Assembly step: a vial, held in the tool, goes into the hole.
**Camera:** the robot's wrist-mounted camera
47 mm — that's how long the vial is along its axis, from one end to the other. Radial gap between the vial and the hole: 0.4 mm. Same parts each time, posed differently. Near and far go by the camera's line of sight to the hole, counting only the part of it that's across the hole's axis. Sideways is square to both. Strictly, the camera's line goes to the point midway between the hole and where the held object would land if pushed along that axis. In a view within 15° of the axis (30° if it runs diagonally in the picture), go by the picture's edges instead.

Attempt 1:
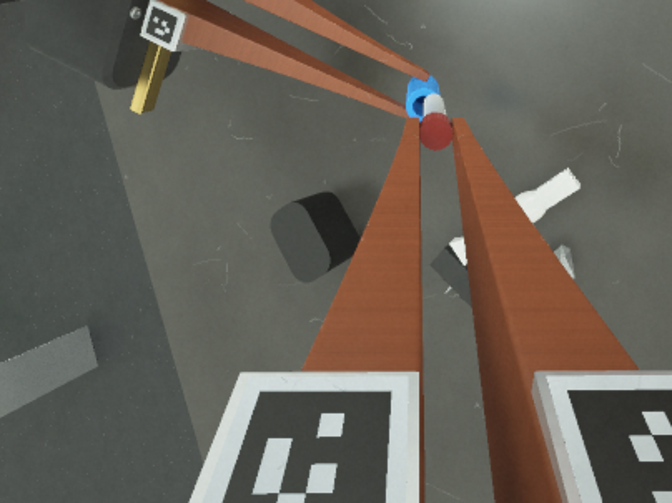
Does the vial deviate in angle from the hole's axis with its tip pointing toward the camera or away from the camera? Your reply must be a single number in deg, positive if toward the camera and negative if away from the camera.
-4
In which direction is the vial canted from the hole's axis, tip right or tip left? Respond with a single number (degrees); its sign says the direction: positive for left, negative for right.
-1
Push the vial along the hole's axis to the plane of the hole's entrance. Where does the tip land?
(433, 103)

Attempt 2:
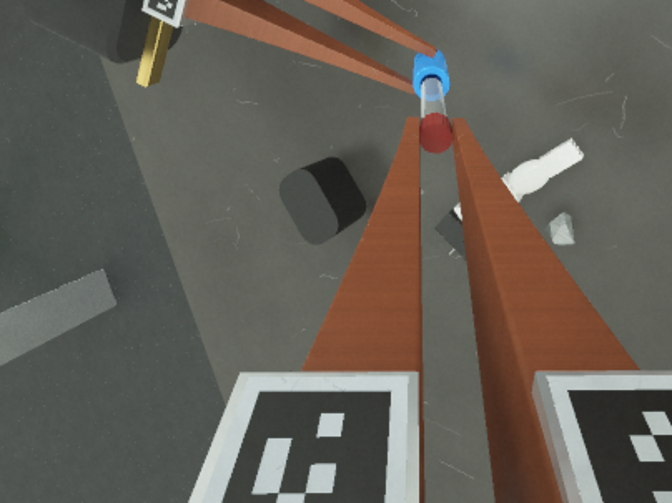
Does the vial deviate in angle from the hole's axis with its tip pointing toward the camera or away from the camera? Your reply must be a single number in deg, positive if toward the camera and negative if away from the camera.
0
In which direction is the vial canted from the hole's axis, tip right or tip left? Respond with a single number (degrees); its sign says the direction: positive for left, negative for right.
0
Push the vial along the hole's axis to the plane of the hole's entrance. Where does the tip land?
(431, 84)

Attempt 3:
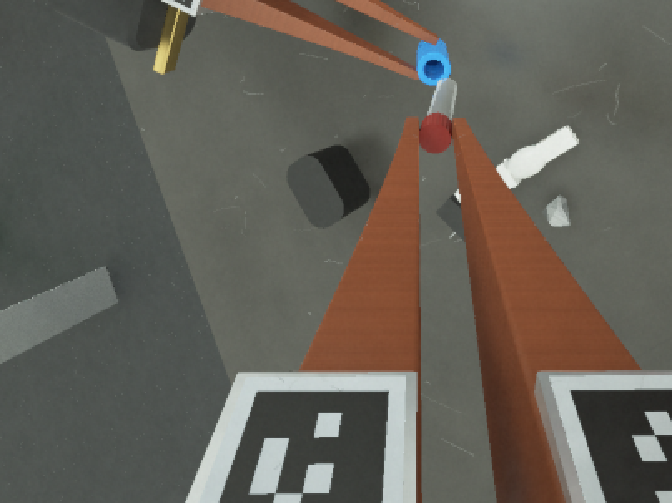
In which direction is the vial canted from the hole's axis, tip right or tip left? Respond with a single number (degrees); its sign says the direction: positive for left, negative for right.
-8
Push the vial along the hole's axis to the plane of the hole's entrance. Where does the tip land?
(444, 74)

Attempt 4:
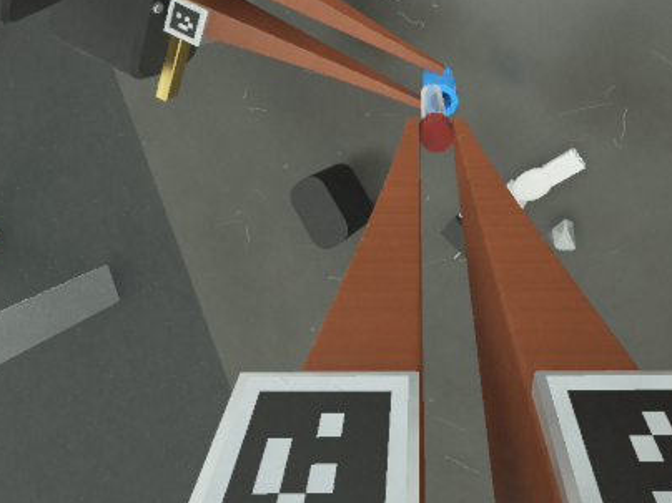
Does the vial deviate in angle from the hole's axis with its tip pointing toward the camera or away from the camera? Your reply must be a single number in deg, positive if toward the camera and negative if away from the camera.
-4
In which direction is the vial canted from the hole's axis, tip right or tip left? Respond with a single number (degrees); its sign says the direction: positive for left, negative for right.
1
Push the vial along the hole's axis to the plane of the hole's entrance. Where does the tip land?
(430, 86)

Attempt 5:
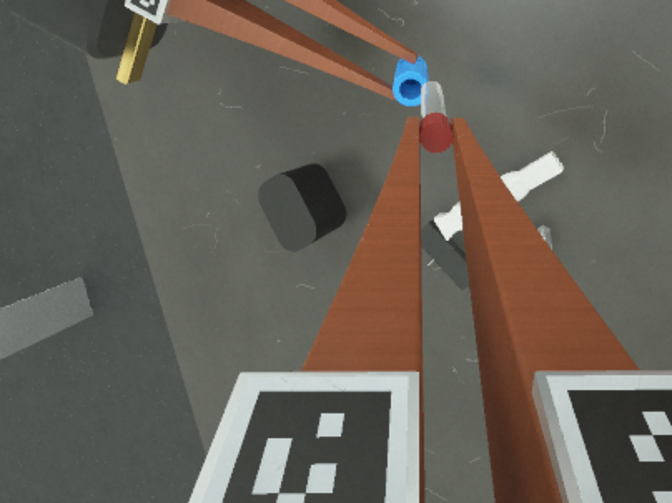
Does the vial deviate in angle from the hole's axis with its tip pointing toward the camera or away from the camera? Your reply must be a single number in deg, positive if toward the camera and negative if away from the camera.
0
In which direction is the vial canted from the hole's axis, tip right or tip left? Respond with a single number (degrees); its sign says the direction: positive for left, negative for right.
0
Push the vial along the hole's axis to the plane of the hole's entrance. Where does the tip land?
(431, 88)

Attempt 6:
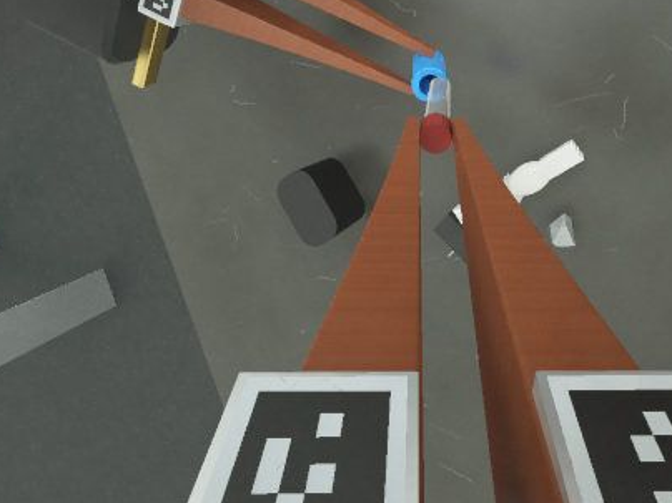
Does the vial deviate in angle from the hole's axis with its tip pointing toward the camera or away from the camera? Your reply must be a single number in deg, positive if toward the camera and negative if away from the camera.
0
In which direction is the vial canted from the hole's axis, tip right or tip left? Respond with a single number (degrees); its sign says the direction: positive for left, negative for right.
-4
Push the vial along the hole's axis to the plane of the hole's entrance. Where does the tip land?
(440, 85)

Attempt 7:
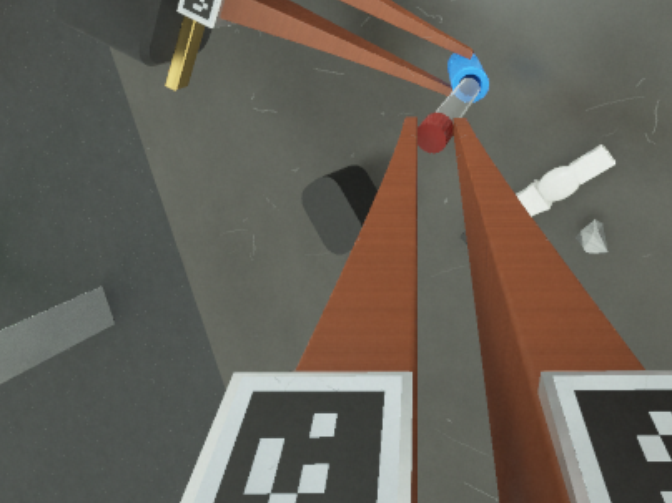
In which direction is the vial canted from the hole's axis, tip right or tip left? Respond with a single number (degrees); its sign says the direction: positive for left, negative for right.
-21
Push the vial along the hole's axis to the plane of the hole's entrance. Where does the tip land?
(469, 85)

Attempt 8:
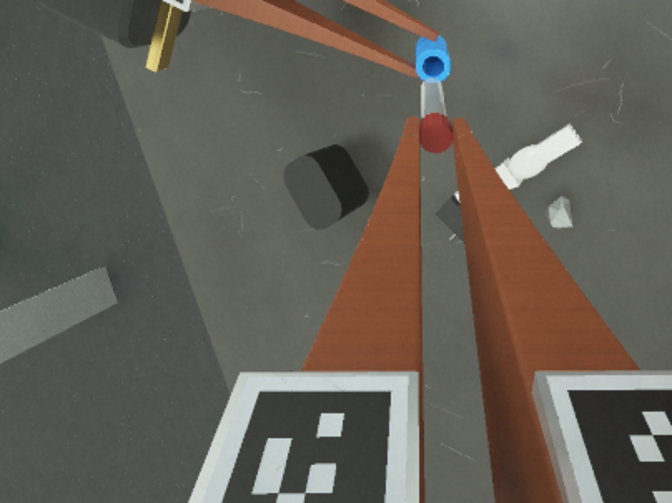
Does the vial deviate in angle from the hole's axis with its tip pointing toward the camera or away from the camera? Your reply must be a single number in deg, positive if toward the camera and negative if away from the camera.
0
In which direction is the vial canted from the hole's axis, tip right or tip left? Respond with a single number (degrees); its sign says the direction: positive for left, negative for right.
0
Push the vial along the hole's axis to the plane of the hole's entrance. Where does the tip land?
(430, 78)
